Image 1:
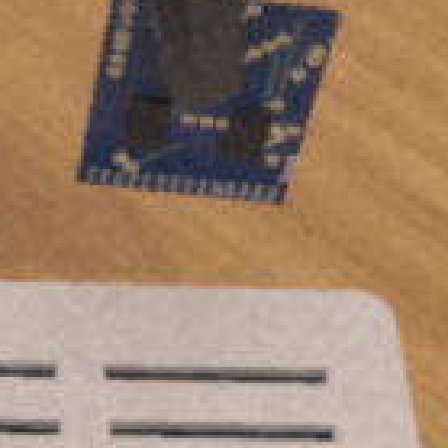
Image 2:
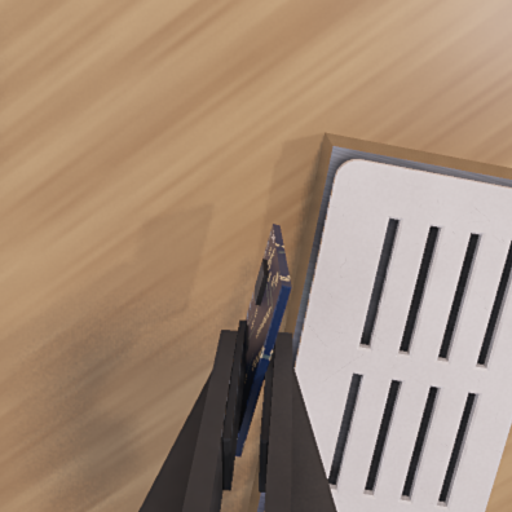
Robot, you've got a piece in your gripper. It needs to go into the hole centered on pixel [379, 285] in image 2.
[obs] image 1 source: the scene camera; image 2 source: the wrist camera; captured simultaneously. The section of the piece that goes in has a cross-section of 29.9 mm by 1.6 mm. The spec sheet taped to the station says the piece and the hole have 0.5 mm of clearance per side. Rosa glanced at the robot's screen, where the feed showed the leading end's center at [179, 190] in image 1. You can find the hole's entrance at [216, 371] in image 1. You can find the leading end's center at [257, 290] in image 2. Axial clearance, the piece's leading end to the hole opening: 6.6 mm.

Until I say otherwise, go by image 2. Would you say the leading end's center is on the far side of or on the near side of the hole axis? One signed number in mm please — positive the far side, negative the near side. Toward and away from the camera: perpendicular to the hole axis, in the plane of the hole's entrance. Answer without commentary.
-6.6
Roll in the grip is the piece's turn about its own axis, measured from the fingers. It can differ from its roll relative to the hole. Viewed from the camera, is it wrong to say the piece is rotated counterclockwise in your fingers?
Yes
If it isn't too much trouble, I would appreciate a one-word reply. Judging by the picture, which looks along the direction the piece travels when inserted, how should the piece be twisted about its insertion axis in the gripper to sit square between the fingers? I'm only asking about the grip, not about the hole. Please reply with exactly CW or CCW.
CCW
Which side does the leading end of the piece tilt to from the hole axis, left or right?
left
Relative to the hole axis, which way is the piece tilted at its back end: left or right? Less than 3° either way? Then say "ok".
ok
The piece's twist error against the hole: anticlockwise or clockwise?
The twist error is clockwise.
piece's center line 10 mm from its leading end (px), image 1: [190, 145]
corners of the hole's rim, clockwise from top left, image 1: [104, 361], [325, 366], [328, 382], [105, 376]
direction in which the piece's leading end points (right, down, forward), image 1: [-0.09, 0.66, 0.75]
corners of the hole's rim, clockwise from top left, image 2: [389, 218], [401, 220], [370, 349], [359, 347]
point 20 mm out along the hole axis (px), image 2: [395, 320]
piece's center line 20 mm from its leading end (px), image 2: [258, 326]
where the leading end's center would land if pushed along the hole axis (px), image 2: [258, 280]
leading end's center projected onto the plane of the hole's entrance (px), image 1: [172, 219]
